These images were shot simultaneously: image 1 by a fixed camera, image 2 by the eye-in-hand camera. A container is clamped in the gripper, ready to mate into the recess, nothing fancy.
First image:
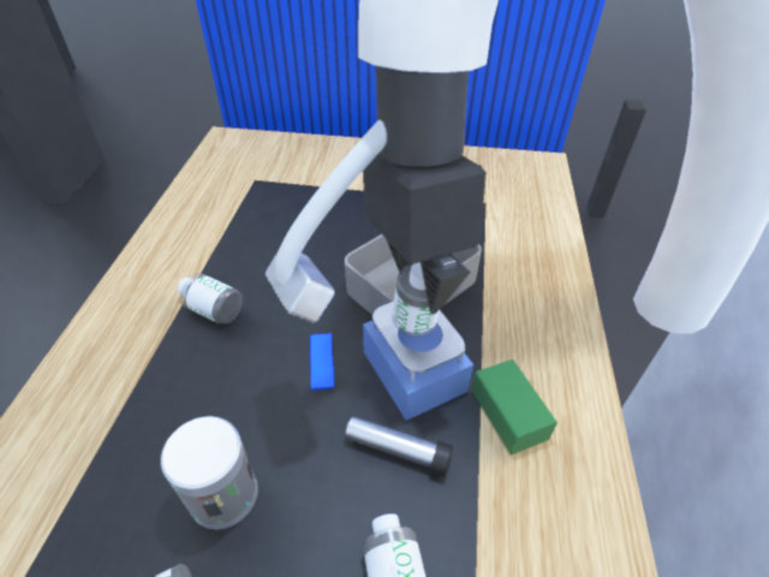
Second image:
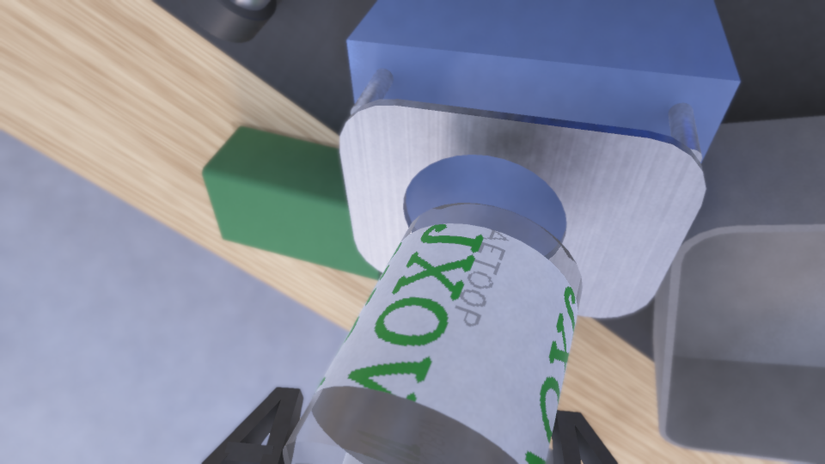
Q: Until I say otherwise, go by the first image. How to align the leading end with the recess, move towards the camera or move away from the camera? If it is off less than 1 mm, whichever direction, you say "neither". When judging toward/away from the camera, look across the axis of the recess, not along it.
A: towards
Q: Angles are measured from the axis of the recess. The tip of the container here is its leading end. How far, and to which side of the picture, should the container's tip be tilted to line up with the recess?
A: 4° to the right
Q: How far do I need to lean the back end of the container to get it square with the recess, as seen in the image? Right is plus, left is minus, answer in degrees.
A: -4°
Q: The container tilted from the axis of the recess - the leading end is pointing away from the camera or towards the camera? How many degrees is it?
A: away, 5 deg
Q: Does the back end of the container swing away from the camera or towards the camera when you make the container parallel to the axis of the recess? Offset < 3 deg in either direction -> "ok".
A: away
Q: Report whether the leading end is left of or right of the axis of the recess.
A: left
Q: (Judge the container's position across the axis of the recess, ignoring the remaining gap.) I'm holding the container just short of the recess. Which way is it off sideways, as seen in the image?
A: Left.
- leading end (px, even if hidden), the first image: [414, 318]
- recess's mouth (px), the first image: [420, 333]
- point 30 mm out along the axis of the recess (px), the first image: [422, 311]
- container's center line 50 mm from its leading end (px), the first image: [421, 283]
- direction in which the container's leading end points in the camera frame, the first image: [-0.07, 0.62, 0.78]
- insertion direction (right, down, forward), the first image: [-0.01, 0.70, 0.72]
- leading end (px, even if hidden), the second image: [490, 266]
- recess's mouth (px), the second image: [481, 221]
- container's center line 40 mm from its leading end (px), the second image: [423, 438]
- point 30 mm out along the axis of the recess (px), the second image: [456, 319]
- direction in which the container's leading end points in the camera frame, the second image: [0.37, -0.68, 0.64]
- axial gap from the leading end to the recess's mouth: 18.0 mm
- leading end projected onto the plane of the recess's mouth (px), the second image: [502, 210]
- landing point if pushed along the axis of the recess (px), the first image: [413, 332]
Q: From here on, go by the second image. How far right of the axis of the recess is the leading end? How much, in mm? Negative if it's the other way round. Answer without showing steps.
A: +4.3
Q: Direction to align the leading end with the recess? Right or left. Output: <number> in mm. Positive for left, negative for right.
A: +4.3
